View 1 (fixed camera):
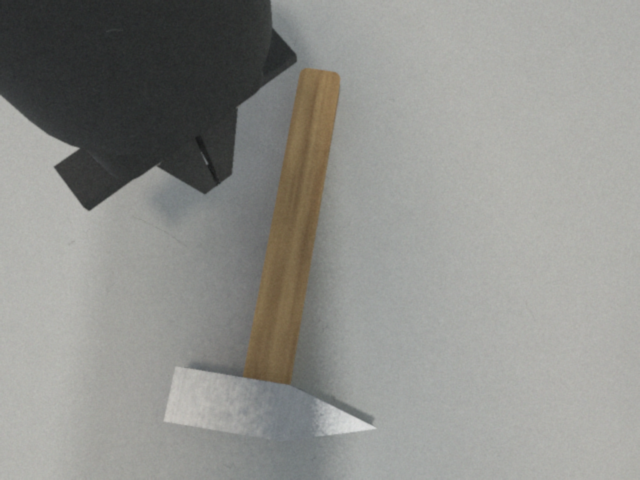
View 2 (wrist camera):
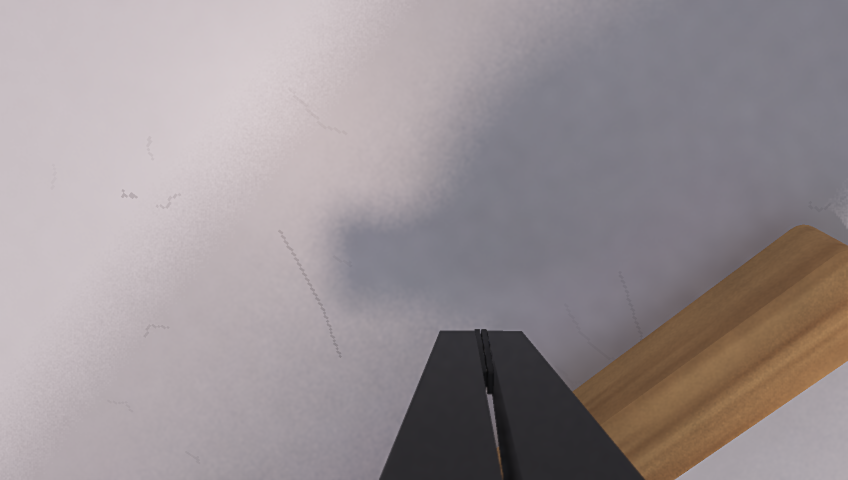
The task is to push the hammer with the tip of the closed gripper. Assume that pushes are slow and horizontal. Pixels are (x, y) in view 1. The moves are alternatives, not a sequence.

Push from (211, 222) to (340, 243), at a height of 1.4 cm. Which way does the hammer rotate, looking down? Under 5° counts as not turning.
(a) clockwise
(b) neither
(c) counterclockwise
a

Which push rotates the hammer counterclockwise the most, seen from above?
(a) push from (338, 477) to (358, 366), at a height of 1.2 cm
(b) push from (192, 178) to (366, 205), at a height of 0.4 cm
(a)

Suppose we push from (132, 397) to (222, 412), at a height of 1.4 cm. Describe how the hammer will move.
It slides, and turns counterclockwise by about 10° (seen from above).

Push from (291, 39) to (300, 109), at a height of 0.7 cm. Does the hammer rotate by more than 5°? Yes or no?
No
